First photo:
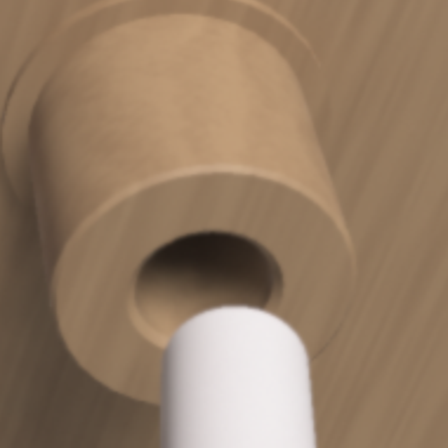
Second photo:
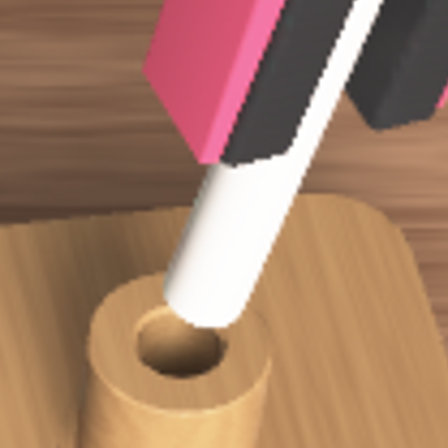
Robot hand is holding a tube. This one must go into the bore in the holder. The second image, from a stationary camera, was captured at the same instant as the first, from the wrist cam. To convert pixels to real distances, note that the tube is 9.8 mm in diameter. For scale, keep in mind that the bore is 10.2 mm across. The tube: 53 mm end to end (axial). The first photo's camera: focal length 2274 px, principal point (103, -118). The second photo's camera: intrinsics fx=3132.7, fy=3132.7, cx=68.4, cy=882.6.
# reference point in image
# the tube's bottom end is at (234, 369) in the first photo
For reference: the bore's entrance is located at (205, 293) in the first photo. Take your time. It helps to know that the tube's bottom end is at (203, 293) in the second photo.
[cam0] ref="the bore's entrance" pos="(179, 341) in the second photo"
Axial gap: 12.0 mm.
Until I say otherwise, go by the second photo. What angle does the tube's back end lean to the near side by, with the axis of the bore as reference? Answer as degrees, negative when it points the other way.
0.4

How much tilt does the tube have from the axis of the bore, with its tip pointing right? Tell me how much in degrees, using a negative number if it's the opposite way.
-10.3

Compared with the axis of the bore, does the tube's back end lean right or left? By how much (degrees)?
right, 10.3°

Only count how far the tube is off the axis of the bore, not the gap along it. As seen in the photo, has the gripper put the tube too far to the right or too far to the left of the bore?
It has put it too far to the right.

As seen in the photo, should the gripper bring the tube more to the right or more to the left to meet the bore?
It should bring it more to the left.

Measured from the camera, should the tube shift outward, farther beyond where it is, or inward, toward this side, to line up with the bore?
Outward

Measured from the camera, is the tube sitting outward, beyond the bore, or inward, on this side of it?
Inward
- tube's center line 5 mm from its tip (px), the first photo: (236, 415)
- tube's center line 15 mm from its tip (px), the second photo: (240, 207)
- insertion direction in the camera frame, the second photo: [-0.06, 0.52, 0.85]
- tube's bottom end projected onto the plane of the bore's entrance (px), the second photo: (193, 361)
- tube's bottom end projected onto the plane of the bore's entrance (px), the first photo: (207, 255)

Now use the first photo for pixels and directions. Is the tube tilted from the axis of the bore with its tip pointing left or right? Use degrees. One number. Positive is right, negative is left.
6.6

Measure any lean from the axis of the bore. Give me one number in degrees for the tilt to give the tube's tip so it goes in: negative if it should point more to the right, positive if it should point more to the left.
+6.6°

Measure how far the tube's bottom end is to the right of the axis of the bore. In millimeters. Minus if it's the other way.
0.8

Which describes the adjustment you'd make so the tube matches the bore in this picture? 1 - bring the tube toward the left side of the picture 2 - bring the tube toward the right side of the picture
1
